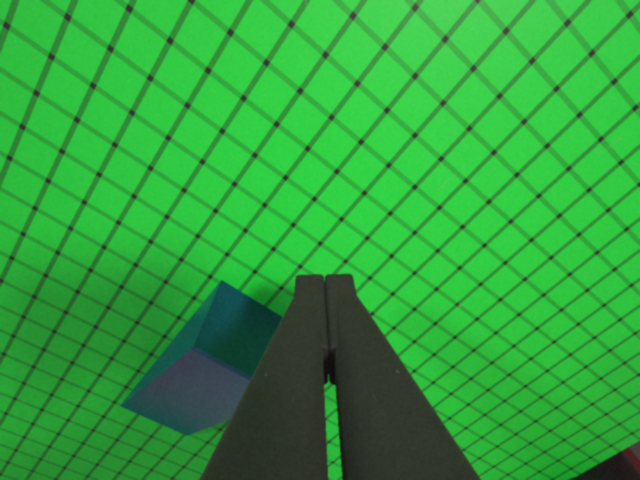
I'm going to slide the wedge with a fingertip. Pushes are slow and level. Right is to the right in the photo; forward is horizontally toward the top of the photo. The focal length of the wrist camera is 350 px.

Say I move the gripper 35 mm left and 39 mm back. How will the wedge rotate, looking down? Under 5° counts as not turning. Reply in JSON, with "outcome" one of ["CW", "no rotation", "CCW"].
{"outcome": "no rotation"}
